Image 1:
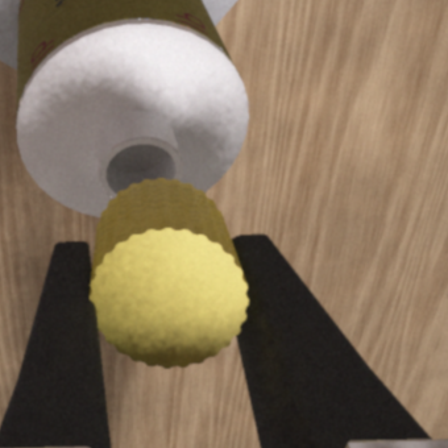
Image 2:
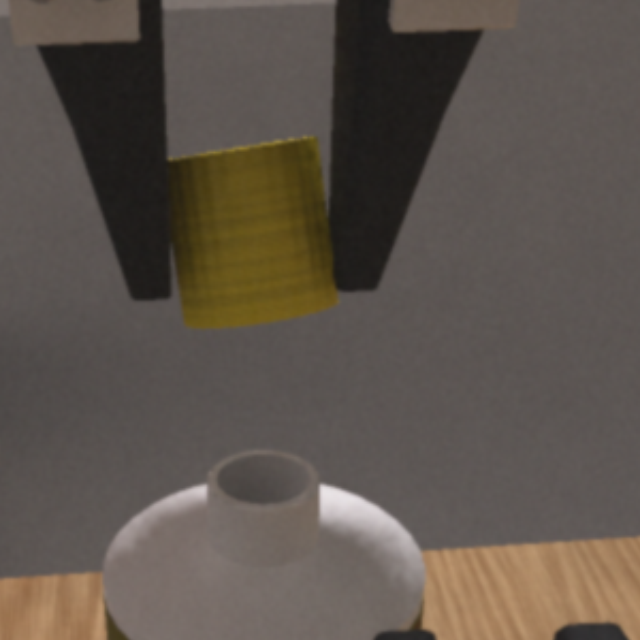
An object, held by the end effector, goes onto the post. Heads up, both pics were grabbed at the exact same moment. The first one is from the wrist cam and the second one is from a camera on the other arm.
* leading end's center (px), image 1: x=160, y=239
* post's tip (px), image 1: x=140, y=173
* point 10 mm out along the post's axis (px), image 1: x=146, y=197
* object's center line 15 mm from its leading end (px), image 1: x=164, y=269
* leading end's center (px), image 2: x=261, y=313
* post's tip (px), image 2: x=263, y=478
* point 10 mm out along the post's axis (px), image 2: x=263, y=431
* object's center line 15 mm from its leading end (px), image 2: x=248, y=226
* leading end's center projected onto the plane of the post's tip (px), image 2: x=261, y=464
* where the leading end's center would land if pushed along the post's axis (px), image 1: x=141, y=156
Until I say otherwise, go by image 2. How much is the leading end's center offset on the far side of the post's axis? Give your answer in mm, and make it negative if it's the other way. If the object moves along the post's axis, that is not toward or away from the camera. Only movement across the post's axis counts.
+5.0
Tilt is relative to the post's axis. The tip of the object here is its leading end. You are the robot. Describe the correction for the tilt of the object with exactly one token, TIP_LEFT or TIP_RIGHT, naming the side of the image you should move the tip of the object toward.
TIP_LEFT
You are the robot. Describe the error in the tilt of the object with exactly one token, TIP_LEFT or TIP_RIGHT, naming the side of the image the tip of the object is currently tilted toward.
TIP_RIGHT
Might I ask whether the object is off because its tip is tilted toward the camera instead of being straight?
Yes
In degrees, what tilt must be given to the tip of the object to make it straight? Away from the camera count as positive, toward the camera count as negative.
+18°
